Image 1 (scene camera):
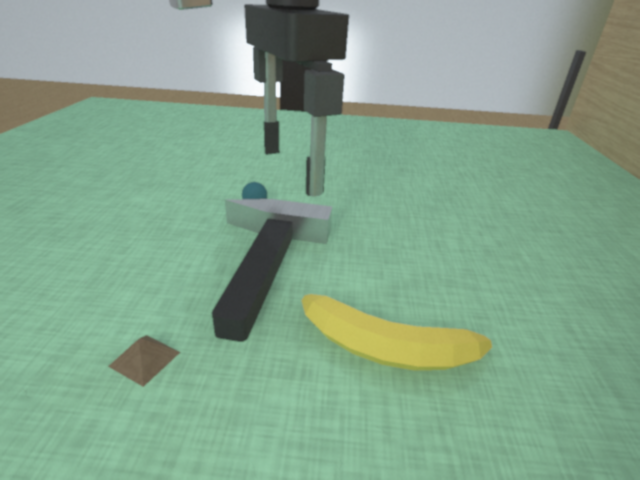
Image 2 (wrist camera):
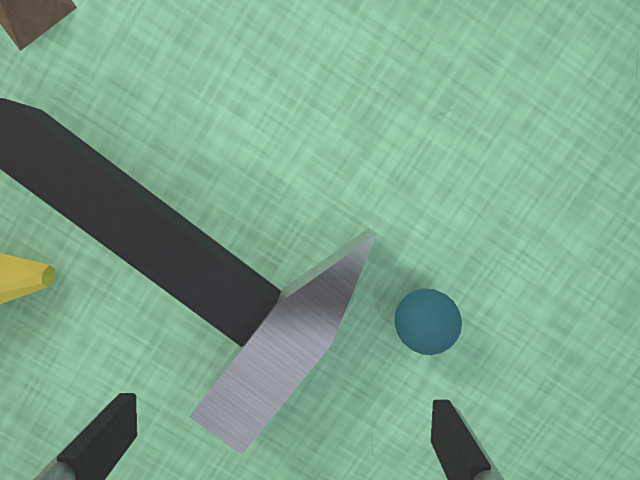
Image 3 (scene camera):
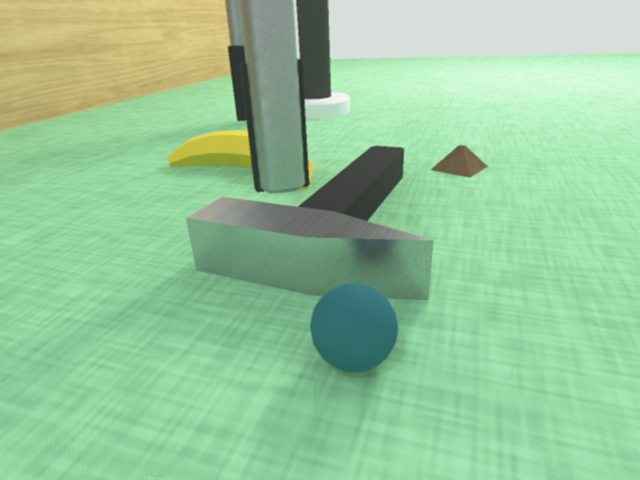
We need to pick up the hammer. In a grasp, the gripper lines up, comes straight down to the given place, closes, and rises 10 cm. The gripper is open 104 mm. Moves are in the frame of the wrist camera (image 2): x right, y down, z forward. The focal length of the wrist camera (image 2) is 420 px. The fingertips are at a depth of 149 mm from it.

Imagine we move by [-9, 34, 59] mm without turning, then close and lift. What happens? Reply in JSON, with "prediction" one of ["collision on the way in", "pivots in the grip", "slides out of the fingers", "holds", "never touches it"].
{"prediction": "slides out of the fingers"}

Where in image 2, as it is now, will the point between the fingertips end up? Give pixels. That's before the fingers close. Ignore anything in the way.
[277, 436]

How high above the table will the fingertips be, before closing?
12 mm
